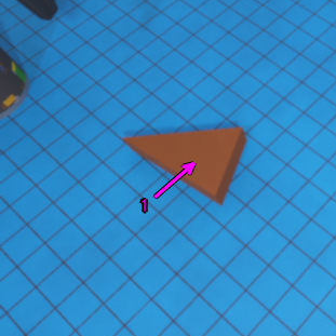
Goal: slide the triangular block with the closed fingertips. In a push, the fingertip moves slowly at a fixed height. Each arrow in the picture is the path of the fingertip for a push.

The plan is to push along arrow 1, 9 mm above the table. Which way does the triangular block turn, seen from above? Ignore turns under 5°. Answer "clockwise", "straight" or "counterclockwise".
straight
